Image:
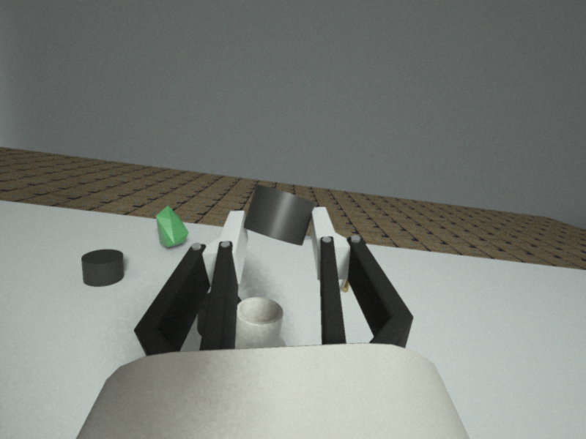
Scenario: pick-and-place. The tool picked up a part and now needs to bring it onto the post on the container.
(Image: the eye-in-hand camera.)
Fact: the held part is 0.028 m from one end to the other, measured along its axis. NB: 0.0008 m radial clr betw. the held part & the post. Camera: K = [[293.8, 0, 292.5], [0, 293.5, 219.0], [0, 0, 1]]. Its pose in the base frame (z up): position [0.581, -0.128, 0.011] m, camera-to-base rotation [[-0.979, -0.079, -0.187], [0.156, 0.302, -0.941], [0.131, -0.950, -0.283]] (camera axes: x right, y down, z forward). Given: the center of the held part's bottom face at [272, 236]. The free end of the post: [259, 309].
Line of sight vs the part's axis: 87.0 degrees
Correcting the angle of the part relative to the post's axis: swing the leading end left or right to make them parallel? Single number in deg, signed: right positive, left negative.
+11.0
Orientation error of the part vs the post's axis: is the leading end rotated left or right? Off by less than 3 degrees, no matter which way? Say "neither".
Left
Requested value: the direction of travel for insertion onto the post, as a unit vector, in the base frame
[0.00, 0.00, -1.00]
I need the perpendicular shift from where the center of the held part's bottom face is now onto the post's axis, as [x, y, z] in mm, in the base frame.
[2.7, -1.3, 0.0]
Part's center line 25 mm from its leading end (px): [284, 199]
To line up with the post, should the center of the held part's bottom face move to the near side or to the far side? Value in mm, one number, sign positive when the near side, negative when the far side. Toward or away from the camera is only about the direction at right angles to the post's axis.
-0.9
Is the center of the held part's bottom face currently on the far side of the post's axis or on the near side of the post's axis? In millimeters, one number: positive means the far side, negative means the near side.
-0.9
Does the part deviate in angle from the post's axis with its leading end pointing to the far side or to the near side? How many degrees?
Near side, 17.1 degrees
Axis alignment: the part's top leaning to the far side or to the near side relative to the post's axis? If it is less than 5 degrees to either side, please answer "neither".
Far side
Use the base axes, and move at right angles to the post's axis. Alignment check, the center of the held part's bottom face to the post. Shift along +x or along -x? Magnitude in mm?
+x, 2.7 mm
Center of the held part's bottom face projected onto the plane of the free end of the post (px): [263, 310]
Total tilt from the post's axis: 20.3 degrees
